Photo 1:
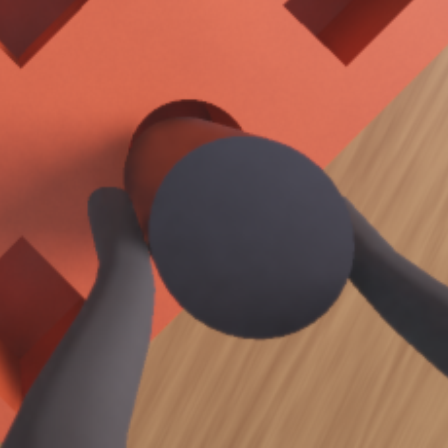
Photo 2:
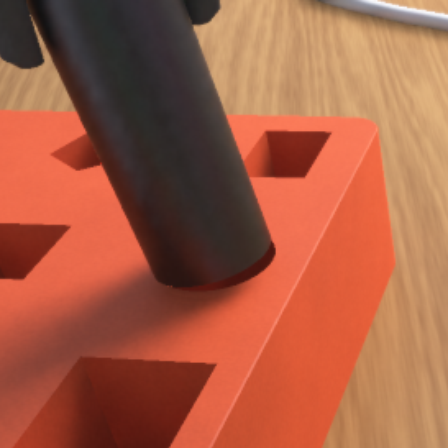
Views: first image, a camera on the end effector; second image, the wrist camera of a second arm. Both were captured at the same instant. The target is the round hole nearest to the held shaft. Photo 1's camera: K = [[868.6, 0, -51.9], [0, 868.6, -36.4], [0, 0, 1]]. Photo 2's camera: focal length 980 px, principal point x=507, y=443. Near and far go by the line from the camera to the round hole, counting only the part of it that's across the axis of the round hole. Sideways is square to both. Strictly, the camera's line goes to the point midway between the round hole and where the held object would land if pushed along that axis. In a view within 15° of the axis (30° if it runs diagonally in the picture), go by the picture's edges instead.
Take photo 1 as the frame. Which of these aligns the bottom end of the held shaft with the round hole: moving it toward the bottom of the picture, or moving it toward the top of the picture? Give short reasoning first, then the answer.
Tip at x=186, y=179, round hole at x=189, y=160
Gap along the axis ≈ 2.9 mm
Pushed straight in, it lands at x=183, y=176
Its miss has a component of 15.5 px toward the bottom of the picture
Scale that way ≈ 5.06 px/mm
Offset = 15.5 / 5.06 = 3.1 mm
Answer: up
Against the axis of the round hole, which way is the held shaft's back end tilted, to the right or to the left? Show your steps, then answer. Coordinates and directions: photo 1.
Tip at x=186, y=179
50 mm back along its center line: x=229, y=217
If it were straight, that would be at x=264, y=256
The difference has a component of 34.2 px to the left
At about 7.32 px/mm, that's 34.2 / 7.32 = 4.7 mm
Its back end leans asin(4.7 / 50) = 5° that way, so its tip points to the right
Answer: left
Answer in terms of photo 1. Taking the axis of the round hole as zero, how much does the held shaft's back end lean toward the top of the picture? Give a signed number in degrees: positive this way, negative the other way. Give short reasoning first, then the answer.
Tip at x=186, y=179
50 mm back along its center line: x=229, y=217
If it were straight, that would be at x=264, y=256
The difference has a component of 37.1 px toward the top of the picture
At about 7.27 px/mm, that's 37.1 / 7.27 = 5.1 mm
Its back end leans asin(5.1 / 50) = 6° that way, so its tip points toward the bottom of the picture
Answer: 6
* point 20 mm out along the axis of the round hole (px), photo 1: x=214, y=182
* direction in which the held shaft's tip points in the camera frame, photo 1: [0.15, 0.14, 0.98]
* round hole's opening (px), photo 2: x=215, y=258
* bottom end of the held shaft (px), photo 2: x=212, y=254
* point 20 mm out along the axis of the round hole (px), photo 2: x=190, y=166
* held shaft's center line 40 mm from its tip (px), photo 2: x=127, y=53
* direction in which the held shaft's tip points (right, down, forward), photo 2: [0.17, 0.75, 0.64]
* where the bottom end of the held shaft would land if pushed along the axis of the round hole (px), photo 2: x=215, y=266
